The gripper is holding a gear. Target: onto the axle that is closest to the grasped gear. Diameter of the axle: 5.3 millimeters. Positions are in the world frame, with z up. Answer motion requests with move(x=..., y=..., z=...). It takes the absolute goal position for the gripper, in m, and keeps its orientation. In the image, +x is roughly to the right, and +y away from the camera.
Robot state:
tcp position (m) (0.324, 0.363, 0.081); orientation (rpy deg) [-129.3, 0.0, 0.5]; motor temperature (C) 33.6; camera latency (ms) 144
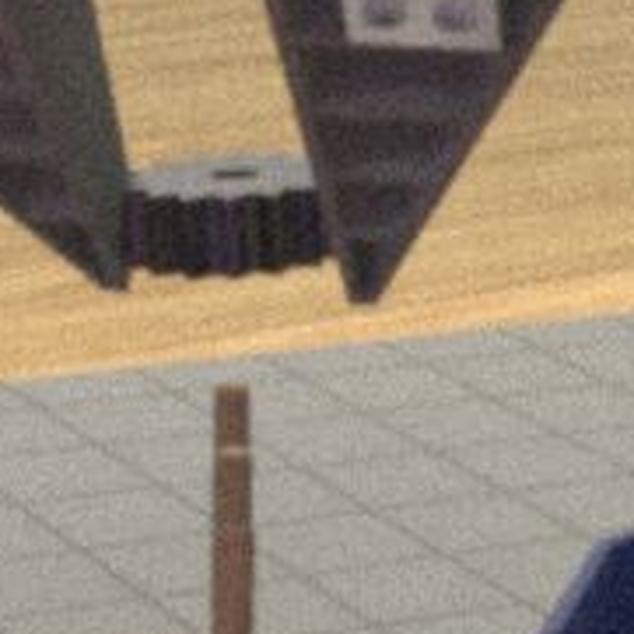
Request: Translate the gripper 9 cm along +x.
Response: move(x=0.414, y=0.363, z=0.081)
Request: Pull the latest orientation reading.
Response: [-129.3, 0.0, 0.5]
